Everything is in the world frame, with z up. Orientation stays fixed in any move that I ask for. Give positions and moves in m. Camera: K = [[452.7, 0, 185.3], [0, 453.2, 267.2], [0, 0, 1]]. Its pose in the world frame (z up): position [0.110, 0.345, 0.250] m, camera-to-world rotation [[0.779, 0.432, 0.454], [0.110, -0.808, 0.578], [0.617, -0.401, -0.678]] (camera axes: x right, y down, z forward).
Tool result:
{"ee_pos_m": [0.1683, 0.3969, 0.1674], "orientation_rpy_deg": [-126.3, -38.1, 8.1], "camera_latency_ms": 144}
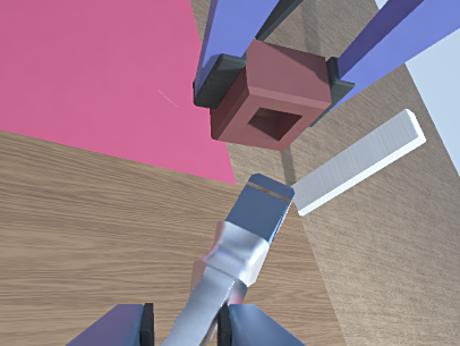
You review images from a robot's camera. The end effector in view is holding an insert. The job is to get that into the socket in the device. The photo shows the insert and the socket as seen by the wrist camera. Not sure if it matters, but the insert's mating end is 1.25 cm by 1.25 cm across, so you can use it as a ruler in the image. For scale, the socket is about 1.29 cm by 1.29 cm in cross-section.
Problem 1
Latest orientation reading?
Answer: [-126.3, -38.1, 8.1]
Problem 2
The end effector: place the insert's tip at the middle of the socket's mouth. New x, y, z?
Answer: [0.1593, 0.4108, 0.1750]
